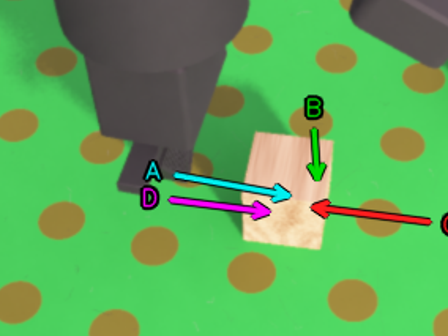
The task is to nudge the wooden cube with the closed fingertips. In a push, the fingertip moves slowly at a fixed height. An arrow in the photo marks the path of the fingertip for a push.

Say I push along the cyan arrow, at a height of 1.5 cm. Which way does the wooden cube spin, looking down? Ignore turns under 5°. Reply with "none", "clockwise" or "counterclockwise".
none
